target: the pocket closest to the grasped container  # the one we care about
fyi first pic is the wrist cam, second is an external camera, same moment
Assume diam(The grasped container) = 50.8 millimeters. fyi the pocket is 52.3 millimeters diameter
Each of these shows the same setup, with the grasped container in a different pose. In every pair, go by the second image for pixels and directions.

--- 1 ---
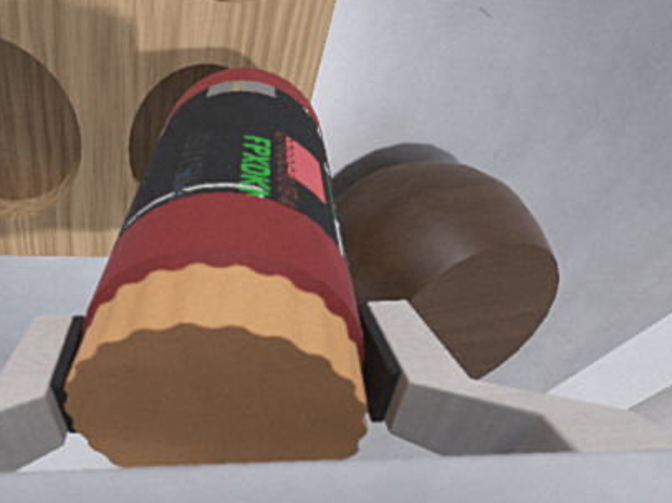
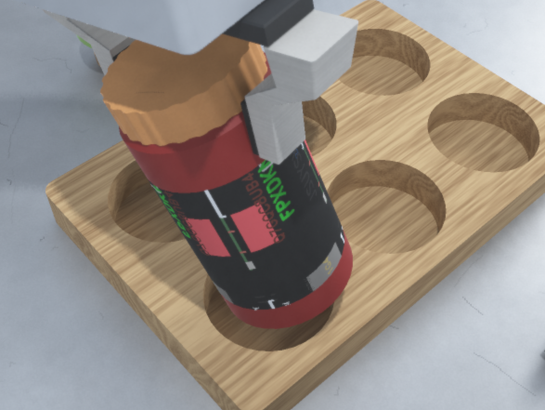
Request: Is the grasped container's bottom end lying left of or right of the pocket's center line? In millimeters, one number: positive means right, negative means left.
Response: 7.8
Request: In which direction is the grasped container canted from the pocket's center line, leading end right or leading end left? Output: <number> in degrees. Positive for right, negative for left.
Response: 20
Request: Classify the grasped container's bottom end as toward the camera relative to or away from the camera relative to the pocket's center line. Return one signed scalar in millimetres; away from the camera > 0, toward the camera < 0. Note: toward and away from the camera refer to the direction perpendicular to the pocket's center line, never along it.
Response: -3.3
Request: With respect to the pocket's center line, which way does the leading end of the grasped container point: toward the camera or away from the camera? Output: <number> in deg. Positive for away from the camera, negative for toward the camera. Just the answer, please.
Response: -7
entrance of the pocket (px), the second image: [268, 292]
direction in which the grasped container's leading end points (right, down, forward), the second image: [0.34, 0.69, 0.64]

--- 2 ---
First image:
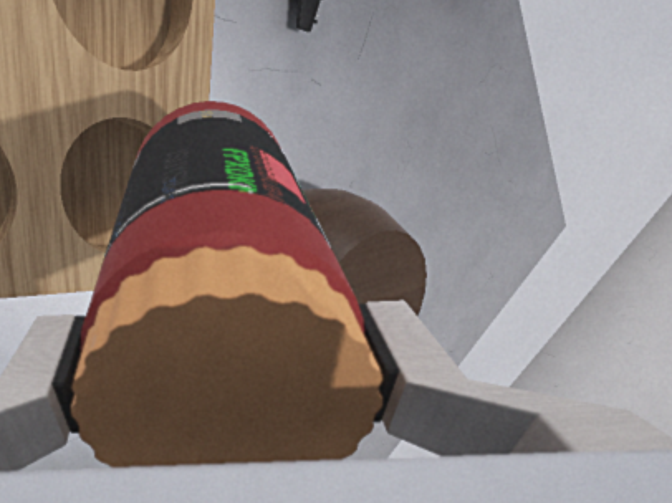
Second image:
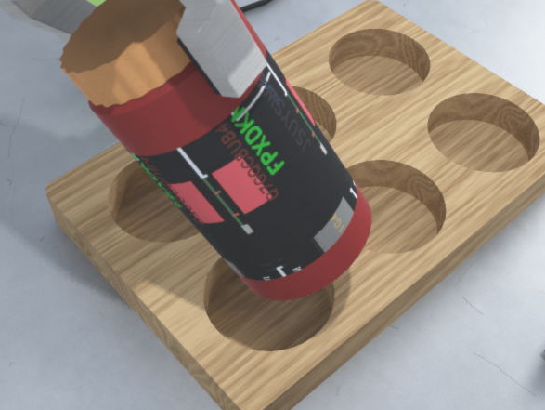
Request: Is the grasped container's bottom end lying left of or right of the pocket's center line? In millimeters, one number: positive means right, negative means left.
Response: 14.0
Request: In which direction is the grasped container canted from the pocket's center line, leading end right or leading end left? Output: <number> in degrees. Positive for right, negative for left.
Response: 30
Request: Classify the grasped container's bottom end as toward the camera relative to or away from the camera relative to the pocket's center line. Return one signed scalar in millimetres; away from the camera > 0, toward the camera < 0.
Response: -6.4
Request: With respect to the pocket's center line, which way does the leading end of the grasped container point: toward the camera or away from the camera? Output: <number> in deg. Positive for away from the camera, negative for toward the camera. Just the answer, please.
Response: -8
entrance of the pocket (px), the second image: [268, 292]
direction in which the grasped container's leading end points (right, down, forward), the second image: [0.50, 0.65, 0.57]

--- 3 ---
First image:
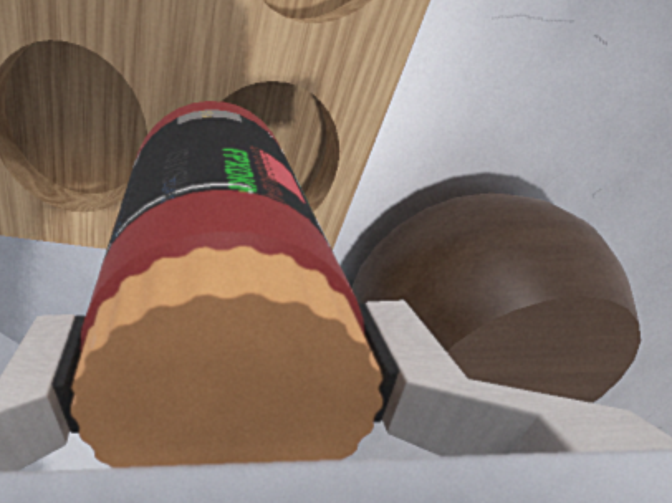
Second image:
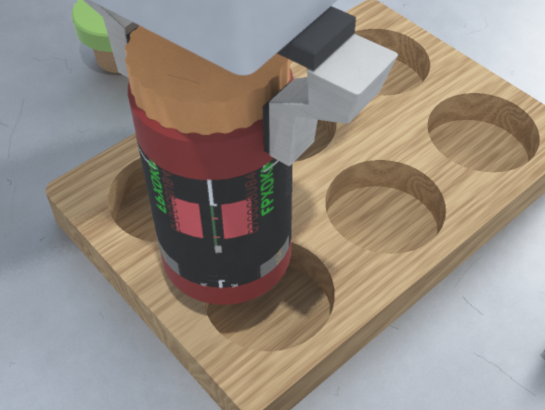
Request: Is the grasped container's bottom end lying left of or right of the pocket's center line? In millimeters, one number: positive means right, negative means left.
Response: -15.9
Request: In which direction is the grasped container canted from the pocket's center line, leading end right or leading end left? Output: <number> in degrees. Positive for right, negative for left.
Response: 0
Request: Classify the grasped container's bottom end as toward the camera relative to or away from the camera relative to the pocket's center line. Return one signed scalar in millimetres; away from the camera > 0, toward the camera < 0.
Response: 12.0
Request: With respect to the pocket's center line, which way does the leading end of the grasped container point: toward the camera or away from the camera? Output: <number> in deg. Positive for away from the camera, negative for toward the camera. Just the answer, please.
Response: 0
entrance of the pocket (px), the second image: [268, 292]
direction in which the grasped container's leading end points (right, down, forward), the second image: [0.01, 0.65, 0.76]
